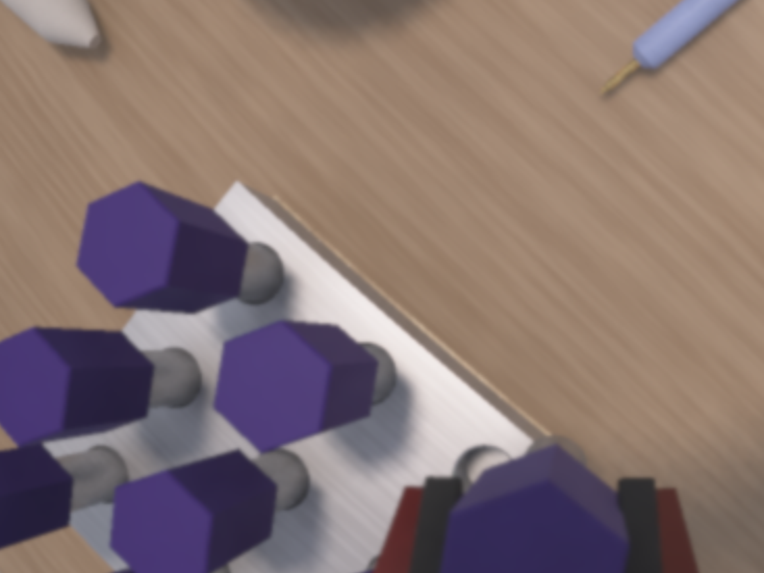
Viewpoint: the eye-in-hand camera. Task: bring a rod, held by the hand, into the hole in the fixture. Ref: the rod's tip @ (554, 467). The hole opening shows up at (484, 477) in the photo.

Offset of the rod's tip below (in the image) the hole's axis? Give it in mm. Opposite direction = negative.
-5.9
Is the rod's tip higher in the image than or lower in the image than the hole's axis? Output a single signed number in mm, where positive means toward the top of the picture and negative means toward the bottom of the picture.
5.9
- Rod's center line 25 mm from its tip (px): (550, 486)
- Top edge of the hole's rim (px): (484, 446)
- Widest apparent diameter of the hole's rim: 62 px
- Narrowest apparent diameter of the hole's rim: 60 px
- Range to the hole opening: 21.5 cm
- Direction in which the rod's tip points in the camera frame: [0.00, 0.11, 0.99]
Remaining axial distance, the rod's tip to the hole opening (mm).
Hard to tell from nearly end-on: about 15 to 38 mm. A side view would settle it.
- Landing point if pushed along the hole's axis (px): (557, 453)
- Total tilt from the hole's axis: 0°
